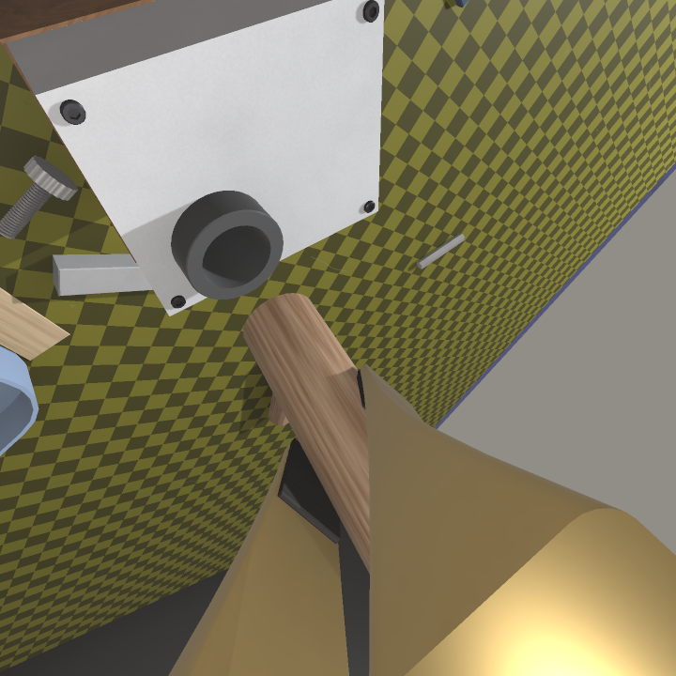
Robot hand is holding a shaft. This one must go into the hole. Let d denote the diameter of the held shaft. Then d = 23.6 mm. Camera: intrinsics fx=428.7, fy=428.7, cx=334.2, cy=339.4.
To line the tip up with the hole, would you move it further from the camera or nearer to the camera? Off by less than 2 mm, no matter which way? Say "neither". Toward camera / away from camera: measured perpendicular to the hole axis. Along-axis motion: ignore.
neither
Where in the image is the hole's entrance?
[238, 258]
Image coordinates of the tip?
[279, 321]
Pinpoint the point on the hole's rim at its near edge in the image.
[219, 234]
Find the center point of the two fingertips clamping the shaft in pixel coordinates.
[347, 425]
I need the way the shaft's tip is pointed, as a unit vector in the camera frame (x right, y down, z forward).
[-0.49, -0.71, 0.51]
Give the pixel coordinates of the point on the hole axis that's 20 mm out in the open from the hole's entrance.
[265, 293]
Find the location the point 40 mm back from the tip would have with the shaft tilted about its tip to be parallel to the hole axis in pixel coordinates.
[354, 418]
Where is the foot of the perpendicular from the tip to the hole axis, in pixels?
[284, 316]
